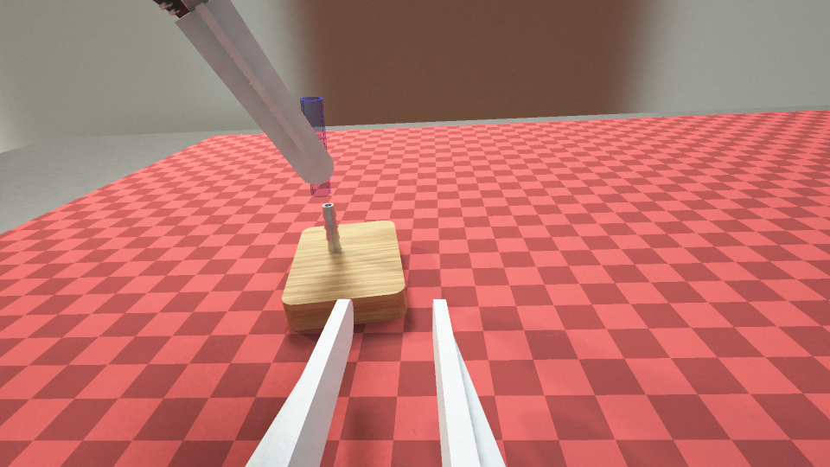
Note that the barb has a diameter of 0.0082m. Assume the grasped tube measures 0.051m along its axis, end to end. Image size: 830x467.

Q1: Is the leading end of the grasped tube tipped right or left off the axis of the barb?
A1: left
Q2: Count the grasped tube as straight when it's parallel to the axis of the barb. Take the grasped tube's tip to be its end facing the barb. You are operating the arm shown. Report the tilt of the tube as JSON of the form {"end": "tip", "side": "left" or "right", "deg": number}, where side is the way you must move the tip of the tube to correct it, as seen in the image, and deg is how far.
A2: {"end": "tip", "side": "right", "deg": 3}
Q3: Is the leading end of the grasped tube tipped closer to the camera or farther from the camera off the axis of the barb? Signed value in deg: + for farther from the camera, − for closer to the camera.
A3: 5
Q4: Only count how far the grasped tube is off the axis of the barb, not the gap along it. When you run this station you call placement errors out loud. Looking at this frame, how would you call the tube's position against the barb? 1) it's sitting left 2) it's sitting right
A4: 1
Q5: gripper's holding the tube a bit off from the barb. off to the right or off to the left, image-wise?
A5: to the left
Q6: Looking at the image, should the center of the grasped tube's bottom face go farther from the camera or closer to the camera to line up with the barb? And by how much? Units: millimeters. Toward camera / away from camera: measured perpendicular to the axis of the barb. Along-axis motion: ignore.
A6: farther, 0.7 mm
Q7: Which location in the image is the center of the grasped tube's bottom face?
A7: [321, 193]
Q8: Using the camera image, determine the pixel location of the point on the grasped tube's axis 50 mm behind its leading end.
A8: [311, 100]
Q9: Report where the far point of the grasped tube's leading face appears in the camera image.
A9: [320, 189]
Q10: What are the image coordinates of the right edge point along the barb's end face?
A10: [333, 204]
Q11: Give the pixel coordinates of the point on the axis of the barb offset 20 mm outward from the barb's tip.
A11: [322, 170]
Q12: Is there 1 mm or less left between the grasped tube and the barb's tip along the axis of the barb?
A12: no
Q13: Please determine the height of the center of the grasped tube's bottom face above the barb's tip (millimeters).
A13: 7.7 mm
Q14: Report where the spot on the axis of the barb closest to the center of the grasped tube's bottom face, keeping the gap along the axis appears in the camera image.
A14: [326, 192]
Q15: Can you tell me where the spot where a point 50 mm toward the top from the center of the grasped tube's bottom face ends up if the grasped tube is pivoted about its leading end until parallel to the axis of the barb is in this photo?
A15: [305, 99]
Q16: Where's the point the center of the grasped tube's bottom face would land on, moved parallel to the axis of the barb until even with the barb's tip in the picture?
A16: [323, 206]
